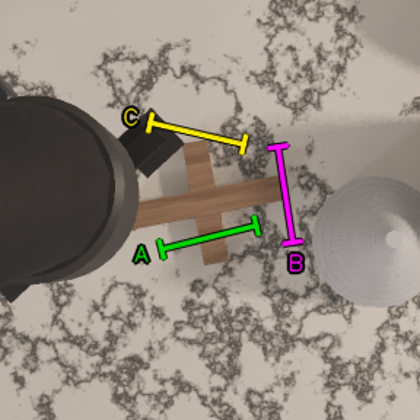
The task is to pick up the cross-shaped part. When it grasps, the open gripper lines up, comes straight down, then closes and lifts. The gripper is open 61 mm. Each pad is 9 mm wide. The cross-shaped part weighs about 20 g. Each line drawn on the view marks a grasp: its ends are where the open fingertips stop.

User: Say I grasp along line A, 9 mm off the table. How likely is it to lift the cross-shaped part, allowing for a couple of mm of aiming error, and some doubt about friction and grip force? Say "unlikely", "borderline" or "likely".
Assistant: likely
